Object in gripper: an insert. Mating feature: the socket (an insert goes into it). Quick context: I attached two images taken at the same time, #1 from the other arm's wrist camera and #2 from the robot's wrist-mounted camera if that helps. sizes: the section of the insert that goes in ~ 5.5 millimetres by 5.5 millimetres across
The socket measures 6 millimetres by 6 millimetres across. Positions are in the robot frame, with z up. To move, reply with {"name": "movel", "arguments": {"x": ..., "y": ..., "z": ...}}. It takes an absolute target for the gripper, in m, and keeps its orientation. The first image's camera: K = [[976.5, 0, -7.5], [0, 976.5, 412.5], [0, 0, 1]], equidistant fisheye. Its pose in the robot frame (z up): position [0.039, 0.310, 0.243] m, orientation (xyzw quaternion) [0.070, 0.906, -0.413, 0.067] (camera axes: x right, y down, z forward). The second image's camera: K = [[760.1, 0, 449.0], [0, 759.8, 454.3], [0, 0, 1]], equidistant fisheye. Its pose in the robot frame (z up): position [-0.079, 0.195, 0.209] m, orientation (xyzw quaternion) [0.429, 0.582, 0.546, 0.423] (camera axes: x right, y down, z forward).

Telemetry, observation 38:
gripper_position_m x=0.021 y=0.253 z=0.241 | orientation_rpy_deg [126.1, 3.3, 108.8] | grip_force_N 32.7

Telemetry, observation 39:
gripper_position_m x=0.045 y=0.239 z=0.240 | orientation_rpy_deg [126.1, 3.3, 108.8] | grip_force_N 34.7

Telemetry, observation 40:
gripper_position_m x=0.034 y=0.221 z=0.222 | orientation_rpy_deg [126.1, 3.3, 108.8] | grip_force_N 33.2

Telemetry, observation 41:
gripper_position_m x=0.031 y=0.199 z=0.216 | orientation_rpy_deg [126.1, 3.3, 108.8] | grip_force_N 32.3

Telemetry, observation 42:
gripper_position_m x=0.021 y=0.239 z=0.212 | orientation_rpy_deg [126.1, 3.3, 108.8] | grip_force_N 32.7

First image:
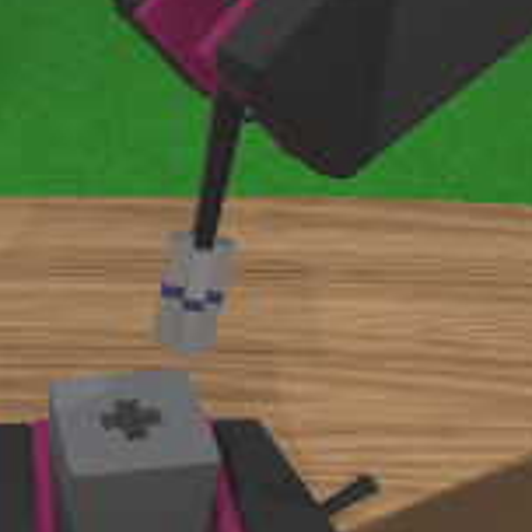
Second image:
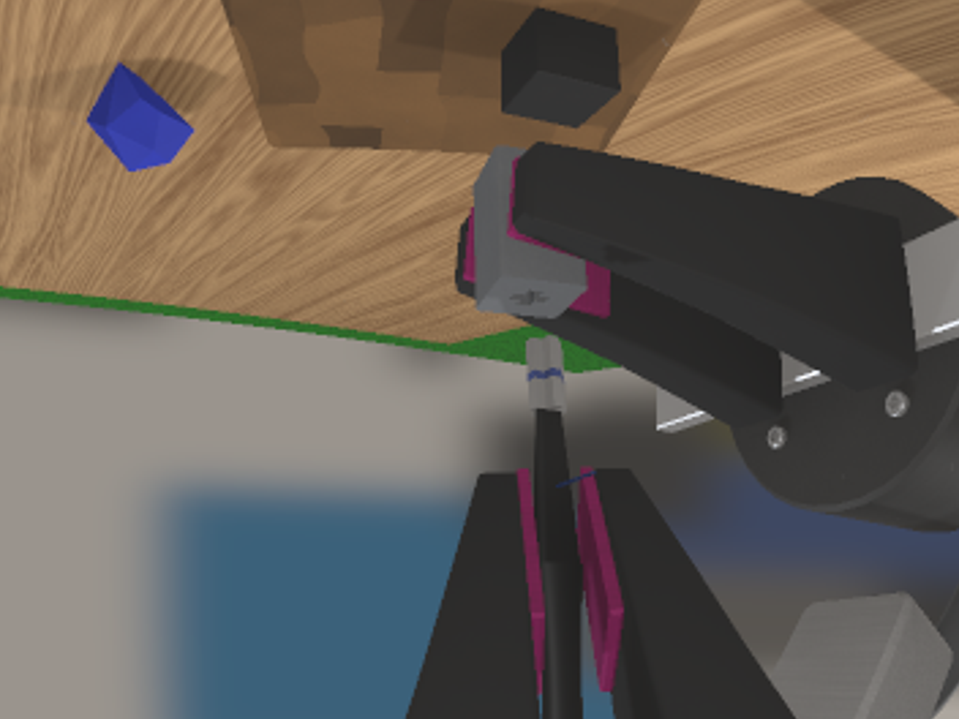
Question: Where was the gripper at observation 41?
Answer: x=0.031 y=0.199 z=0.216
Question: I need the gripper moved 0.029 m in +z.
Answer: {"name": "movel", "arguments": {"x": 0.021, "y": 0.239, "z": 0.241}}
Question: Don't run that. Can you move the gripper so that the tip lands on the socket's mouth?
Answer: {"name": "movel", "arguments": {"x": 0.026, "y": 0.239, "z": 0.204}}
